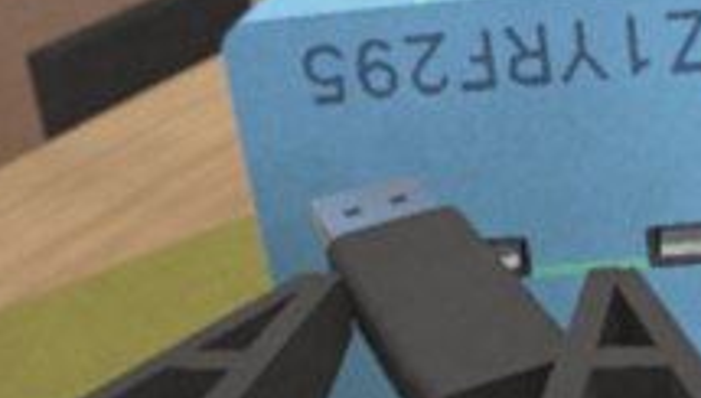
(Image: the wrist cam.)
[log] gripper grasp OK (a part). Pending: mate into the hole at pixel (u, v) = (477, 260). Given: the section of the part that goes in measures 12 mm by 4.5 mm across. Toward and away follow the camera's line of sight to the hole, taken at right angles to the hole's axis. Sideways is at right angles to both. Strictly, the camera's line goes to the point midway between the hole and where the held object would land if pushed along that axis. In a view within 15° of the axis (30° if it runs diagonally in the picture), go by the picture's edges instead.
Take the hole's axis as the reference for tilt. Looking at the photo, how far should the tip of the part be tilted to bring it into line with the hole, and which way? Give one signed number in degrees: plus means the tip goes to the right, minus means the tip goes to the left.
27°
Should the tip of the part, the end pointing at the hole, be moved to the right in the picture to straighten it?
Yes
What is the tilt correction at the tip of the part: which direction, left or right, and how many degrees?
Right, 27°
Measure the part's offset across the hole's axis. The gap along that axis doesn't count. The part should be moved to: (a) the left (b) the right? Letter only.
b
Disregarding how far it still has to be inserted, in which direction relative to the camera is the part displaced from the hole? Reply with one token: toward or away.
toward
